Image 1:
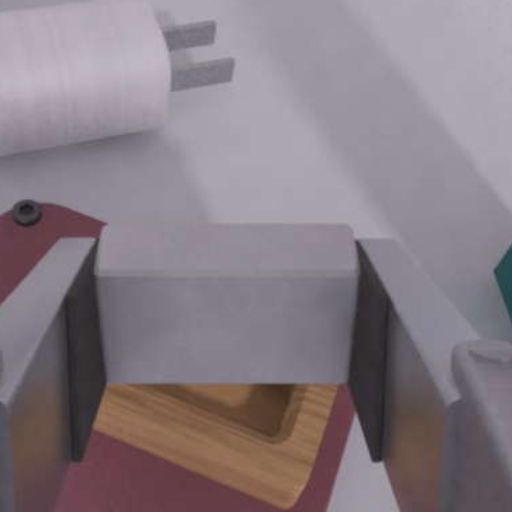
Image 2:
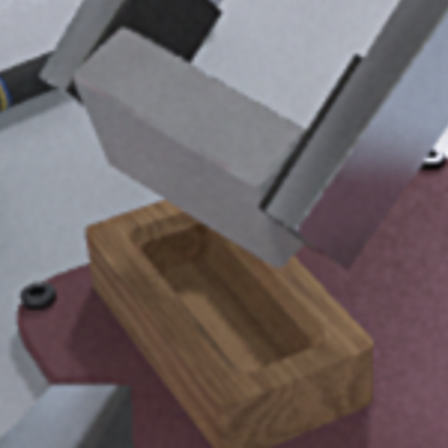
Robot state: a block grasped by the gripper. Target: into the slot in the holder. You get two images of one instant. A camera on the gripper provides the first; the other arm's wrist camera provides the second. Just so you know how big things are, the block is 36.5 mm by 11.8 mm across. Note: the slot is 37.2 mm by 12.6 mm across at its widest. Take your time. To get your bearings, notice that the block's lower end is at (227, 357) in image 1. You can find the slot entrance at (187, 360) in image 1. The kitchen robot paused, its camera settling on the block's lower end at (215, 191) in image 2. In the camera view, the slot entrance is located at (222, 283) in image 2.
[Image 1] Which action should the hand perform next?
Swing the block's upper end 10° to the right and 17° nearer to the camera, pivoting on its lower end. Roll it 20° clockwise, as seen from its upper end. Shift the block 6.2 mm to the left and 4.3 mm further from the camera. Then slide it straight in.
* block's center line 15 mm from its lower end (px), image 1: (227, 283)
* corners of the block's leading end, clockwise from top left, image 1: (117, 333), (336, 334), (344, 383), (109, 382)
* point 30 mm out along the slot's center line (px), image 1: (205, 264)
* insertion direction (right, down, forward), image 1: [-0.12, 0.61, 0.78]
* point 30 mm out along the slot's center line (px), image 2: (208, 121)
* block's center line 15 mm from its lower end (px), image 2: (196, 130)
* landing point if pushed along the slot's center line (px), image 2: (220, 254)
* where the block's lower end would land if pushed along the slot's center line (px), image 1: (217, 391)
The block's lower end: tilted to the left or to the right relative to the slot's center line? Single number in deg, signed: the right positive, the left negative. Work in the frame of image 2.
8
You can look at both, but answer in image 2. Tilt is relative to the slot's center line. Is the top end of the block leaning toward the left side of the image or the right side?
Left side
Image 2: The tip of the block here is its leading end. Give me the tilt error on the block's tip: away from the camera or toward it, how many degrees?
Away from the camera, 18°
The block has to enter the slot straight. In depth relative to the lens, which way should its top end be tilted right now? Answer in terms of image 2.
Away from the lens
